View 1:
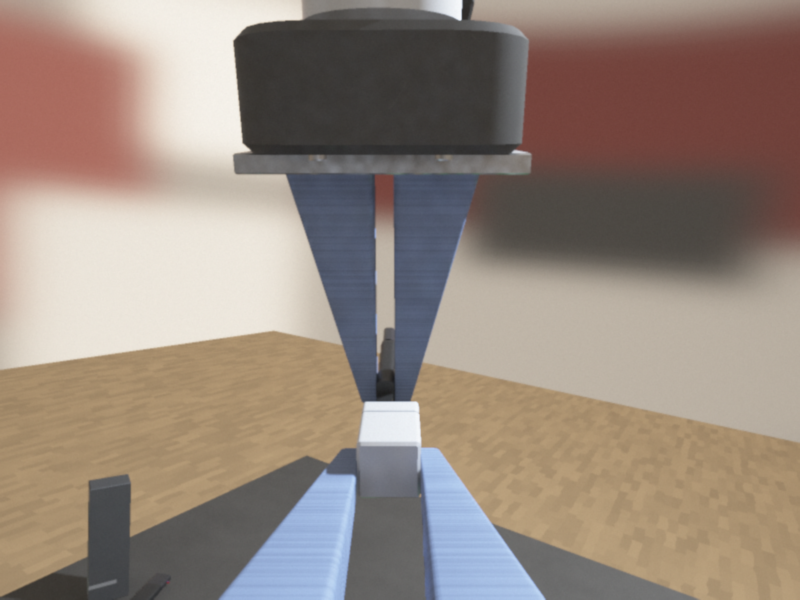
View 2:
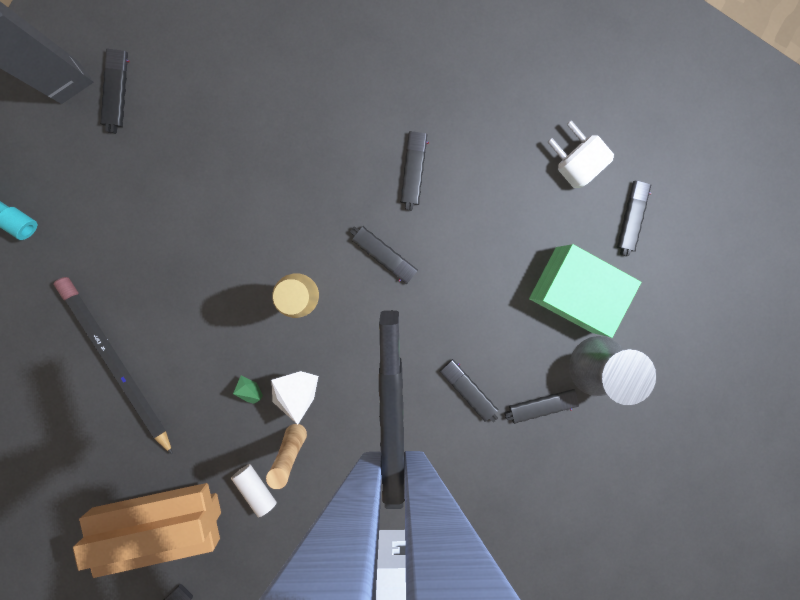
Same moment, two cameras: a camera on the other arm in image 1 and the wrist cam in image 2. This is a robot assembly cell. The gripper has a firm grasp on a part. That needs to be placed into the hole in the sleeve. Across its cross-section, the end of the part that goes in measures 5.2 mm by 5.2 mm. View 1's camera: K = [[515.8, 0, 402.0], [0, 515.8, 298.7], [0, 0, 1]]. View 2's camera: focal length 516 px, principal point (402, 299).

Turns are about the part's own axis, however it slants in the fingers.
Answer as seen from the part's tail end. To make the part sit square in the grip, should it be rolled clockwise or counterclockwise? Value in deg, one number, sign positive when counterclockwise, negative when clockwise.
0
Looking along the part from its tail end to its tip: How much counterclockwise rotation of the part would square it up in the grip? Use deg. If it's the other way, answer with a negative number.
0
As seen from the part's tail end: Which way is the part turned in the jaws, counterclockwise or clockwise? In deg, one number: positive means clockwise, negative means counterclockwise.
0
